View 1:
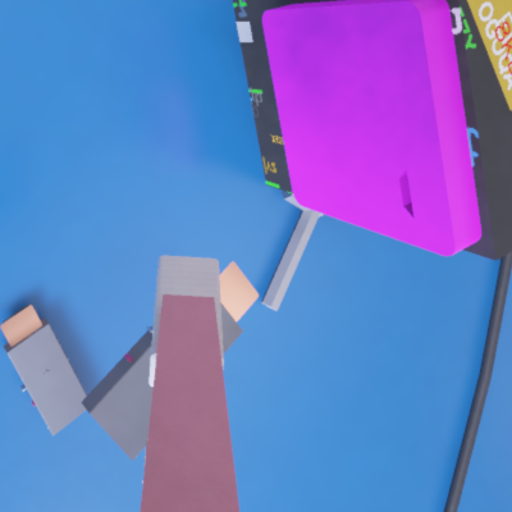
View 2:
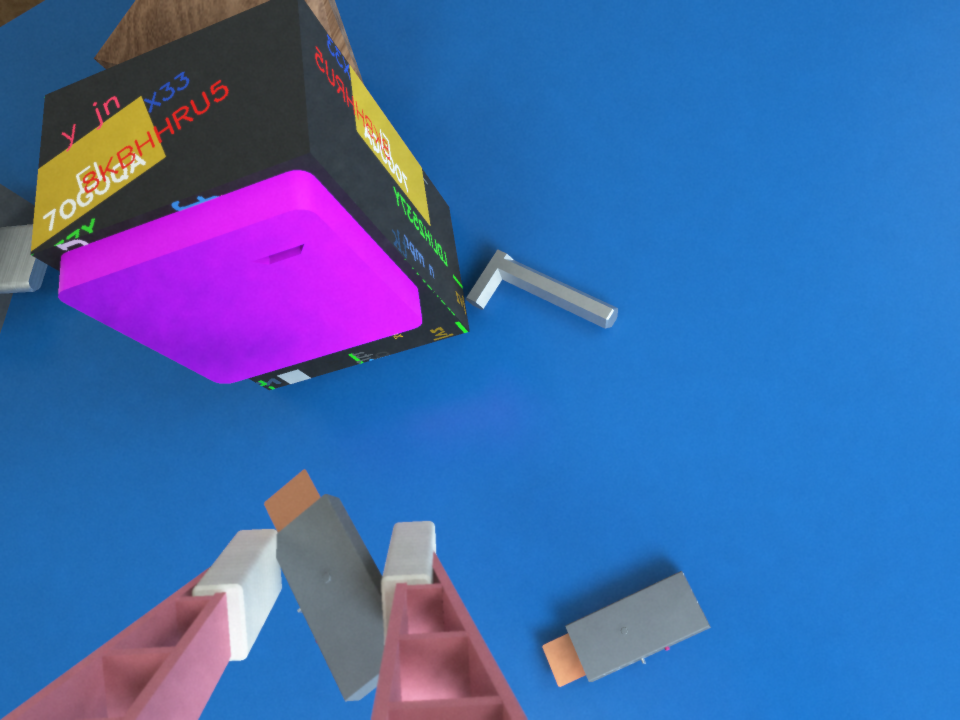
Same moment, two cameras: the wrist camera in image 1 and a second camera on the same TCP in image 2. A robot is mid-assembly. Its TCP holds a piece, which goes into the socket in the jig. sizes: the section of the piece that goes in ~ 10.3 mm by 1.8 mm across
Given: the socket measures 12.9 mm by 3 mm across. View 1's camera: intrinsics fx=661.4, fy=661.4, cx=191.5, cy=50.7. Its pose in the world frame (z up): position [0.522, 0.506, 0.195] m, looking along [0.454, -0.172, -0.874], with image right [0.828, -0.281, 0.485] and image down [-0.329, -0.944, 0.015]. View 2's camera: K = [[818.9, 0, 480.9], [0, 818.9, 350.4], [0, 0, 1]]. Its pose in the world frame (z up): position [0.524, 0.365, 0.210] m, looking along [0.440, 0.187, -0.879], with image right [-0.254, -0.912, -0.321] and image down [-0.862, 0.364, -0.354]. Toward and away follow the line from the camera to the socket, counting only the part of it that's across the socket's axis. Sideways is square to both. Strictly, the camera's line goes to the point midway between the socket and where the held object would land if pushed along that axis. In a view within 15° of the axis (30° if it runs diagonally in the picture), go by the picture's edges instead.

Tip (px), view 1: (244, 277)
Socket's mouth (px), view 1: (405, 193)
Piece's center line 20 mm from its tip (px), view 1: (177, 352)
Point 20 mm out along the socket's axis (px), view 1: (346, 220)
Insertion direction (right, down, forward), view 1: [0.85, -0.22, 0.47]
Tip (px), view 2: (286, 486)
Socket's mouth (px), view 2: (281, 256)
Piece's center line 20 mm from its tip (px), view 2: (333, 577)
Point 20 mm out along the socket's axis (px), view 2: (286, 339)
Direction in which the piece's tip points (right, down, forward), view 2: [-0.52, -0.70, 0.49]
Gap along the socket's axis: 51 mm
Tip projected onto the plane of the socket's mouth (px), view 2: (273, 249)
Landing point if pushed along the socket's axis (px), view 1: (415, 196)

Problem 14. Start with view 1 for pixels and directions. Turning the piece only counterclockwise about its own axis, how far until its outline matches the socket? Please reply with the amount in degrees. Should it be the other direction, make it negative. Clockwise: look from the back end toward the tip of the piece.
-4

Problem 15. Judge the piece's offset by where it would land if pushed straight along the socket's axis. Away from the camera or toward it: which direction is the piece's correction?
Away from the camera.

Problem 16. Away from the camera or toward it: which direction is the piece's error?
Toward the camera.

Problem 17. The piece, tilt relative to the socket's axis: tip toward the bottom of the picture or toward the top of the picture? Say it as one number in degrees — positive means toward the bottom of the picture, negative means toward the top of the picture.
-22

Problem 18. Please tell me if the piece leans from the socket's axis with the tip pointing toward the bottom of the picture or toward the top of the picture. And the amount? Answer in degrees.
Up, 22°

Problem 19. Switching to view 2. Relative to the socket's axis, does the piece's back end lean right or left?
Right

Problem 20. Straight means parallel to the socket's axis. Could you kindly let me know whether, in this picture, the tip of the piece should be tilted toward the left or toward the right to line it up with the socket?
The tip should be tilted toward the right.
